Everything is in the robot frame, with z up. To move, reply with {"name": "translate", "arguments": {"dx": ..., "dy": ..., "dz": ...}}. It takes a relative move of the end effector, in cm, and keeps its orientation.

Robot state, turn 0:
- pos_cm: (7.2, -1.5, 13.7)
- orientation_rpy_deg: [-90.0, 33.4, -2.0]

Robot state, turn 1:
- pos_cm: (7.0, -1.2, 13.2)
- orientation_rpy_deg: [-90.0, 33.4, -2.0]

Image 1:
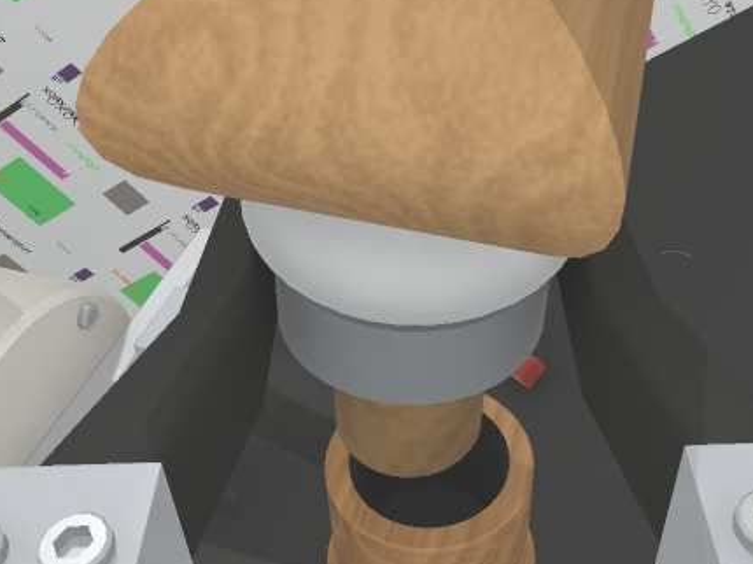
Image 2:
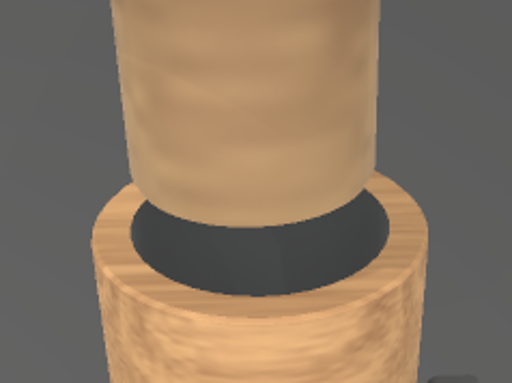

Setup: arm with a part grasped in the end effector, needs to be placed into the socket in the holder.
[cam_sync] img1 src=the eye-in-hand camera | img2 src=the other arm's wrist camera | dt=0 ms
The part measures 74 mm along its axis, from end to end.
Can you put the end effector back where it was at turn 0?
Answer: {"name": "translate", "arguments": {"dx": 0.2, "dy": -0.3, "dz": 0.5}}
